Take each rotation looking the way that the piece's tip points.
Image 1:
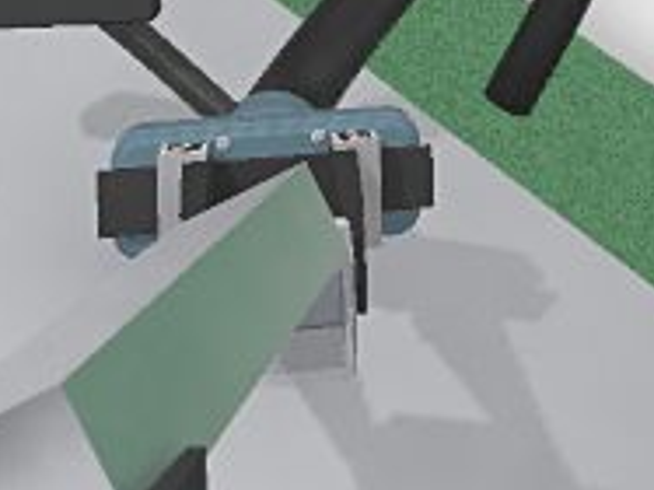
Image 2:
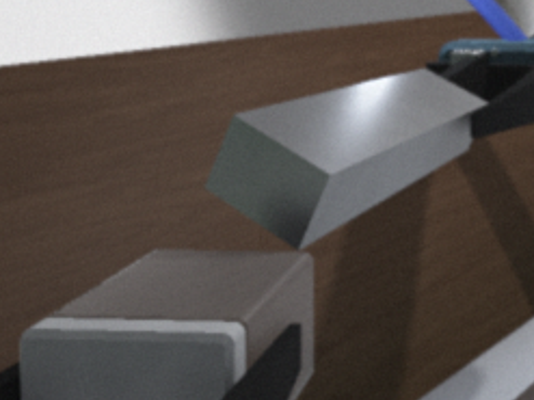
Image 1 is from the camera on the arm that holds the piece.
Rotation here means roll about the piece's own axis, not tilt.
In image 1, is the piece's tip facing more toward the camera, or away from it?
Away
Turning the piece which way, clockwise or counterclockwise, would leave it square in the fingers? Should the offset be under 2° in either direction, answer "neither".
Clockwise
